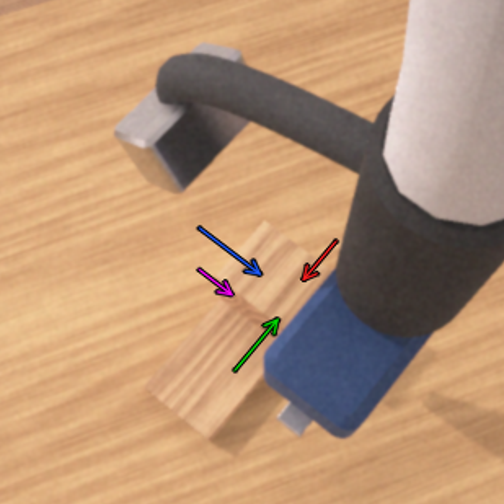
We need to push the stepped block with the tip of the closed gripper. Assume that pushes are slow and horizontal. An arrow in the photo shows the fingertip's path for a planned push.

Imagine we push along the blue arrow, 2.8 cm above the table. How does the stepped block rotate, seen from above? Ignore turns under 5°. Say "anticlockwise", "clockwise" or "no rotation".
clockwise
